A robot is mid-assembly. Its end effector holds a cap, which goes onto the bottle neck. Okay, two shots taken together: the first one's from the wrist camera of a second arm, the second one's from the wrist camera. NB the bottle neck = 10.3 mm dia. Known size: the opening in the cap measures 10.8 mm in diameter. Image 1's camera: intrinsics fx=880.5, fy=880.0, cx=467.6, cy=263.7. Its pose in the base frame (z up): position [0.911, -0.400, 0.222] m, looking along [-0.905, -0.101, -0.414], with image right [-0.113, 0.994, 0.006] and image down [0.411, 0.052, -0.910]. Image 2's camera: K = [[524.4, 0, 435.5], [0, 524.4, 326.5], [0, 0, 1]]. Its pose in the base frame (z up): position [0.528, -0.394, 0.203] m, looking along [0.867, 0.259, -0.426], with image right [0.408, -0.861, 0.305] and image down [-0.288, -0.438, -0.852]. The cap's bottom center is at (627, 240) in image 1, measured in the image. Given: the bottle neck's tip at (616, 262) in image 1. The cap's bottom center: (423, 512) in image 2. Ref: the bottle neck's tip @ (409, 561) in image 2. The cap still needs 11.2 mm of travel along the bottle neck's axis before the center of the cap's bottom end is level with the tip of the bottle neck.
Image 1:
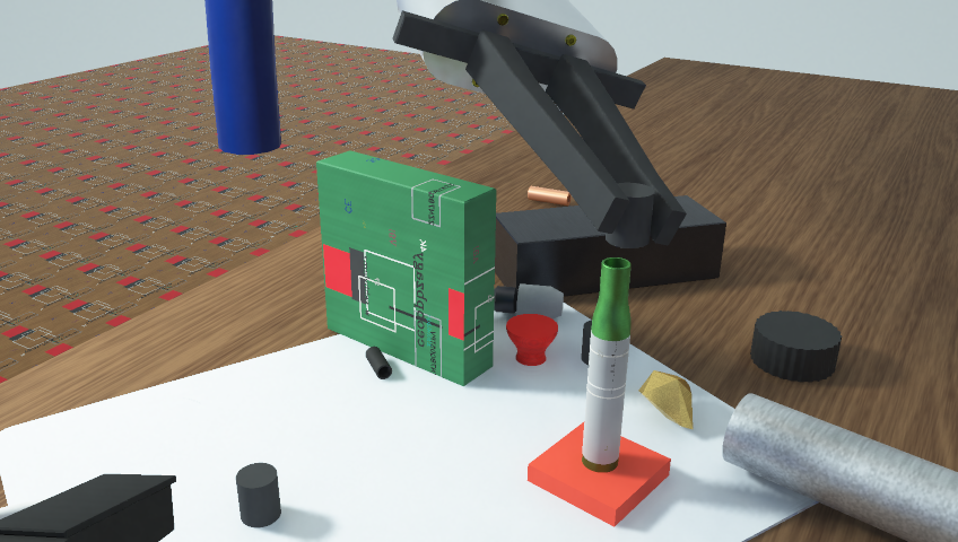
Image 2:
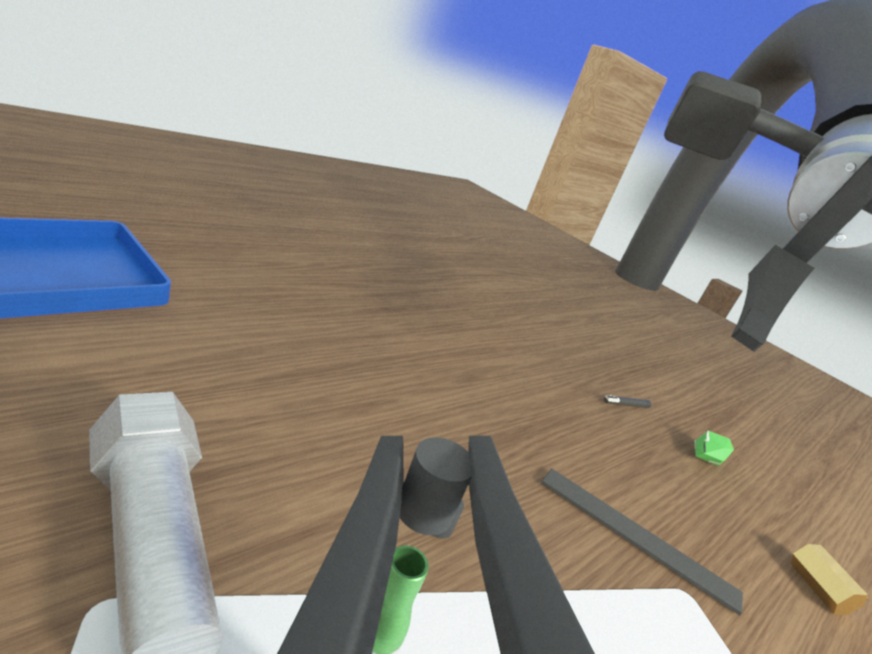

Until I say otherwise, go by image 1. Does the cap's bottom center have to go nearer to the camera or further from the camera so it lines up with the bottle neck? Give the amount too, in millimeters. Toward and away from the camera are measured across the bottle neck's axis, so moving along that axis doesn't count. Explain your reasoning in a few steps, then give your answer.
Image 1: bottom at (627, 240), bottle neck at (616, 262)
Image 2: bottom at (423, 512), bottle neck at (409, 561)
Let g be the gap along the axis, d the offset away from image 1's camera, and s the offset to the right in image 1
s ≈ 3.0 mm
In image 1 it looks 8.0 mm out along the axis: 0.91 g + 0.41 d = 8.0
In image 2 it looks 12.0 mm out along the axis: 0.66 g - 0.73 d + 0.17 s = 12.0
Solving: g = 11.3 mm, d = -5.5 mm
Answer: 5.5 mm further

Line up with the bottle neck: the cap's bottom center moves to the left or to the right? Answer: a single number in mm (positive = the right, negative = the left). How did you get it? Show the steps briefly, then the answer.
Bottom at (627, 240), bottle neck at (616, 262)
Gap along the axis ≈ 11.2 mm
Pushed straight on, it lands at (624, 270)
Its miss has a component of 8.6 px to the right
Scale that way ≈ 2.9 px/mm
Offset = 8.6 / 2.9 = 3.0 mm
Answer: -3.0

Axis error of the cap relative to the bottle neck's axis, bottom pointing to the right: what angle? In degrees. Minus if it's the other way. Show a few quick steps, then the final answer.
Bottom at (627, 240)
10 mm back along its center line: (629, 213)
If it were straight, that would be at (629, 213)
The difference has a component of 0.2 px to the right
At about 3.01 px/mm, that's 0.2 / 3.01 = 0.1 mm
Its tail end leans asin(0.1 / 10) = 1° that way, so its bottom points to the left
Answer: -1

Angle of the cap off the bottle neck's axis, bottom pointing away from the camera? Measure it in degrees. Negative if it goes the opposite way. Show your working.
If it were straight, the cap would be seen about 68° from end-on
It's seen about 68° from end-on
Its tail end leans 68 - 68 = 0°
Answer: 0

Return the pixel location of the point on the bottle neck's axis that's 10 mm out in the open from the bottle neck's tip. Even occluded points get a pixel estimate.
(618, 236)

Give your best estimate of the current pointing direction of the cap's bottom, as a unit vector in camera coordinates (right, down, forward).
[-0.01, 0.91, 0.41]

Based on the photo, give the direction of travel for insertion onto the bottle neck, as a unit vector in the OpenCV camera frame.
[-0.01, 0.91, 0.41]

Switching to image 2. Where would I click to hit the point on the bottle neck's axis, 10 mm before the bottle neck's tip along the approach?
(421, 534)

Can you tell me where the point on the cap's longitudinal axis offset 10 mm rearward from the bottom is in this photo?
(435, 483)

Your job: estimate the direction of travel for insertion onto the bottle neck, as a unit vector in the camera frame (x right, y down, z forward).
[-0.31, 0.85, 0.43]

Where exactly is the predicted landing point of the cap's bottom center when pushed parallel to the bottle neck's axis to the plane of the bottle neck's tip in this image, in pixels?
(411, 541)
